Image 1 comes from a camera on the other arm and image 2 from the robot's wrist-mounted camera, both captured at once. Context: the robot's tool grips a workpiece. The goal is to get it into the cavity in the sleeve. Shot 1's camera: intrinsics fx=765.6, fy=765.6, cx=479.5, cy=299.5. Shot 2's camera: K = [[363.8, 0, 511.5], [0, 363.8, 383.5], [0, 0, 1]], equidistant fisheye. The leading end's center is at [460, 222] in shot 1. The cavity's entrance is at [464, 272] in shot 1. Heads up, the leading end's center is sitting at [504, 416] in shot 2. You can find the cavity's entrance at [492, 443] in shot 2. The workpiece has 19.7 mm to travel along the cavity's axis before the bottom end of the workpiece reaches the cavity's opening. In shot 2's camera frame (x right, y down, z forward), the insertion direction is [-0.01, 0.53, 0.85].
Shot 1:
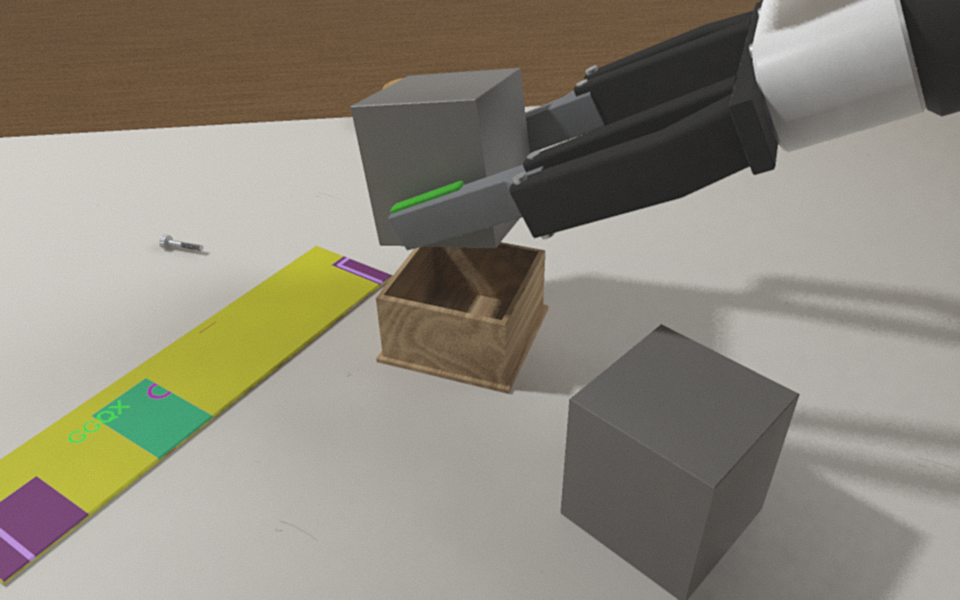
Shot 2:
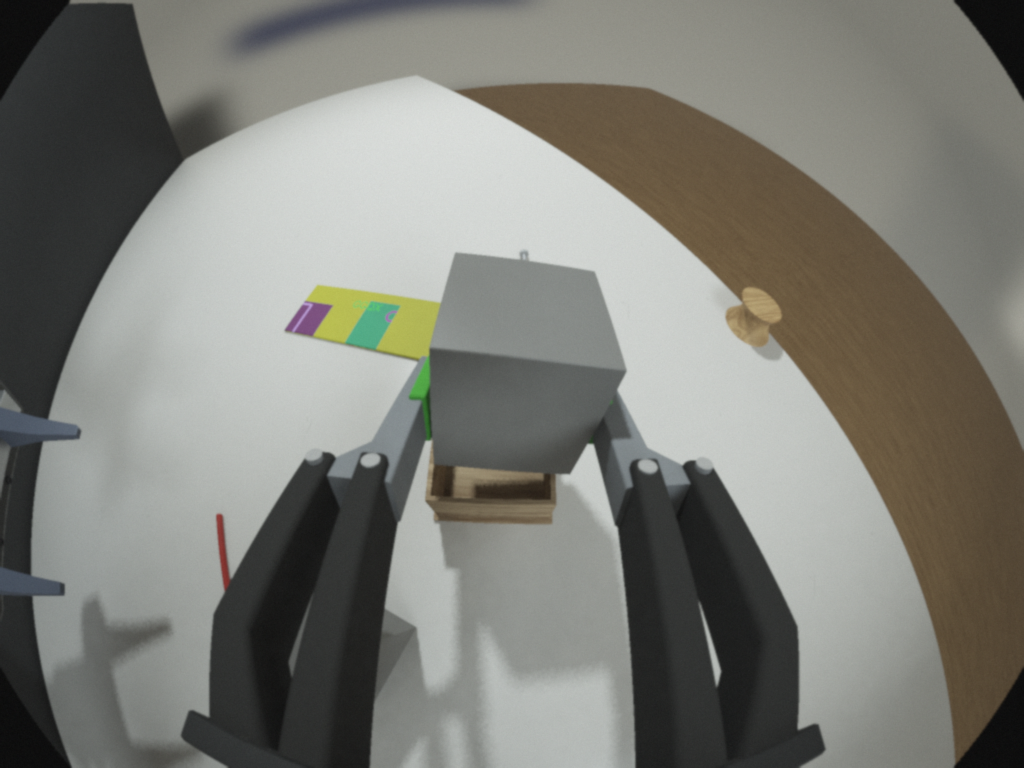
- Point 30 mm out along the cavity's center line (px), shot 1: [461, 207]
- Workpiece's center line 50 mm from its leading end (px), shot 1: [439, 93]
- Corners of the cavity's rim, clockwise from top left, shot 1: [431, 231], [539, 251], [501, 320], [383, 294]
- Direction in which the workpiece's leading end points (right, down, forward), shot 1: [0.14, 0.88, 0.45]
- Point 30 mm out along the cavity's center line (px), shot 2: [489, 409]
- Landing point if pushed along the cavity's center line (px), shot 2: [504, 437]
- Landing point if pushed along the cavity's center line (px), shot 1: [461, 264]
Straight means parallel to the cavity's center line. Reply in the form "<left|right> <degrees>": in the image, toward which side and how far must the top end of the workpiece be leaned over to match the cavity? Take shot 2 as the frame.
left 8
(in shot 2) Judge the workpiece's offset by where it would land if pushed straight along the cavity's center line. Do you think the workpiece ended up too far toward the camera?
No
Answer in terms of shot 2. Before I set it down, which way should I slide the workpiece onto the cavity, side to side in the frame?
Left
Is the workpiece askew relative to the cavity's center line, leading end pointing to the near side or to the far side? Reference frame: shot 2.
Near side
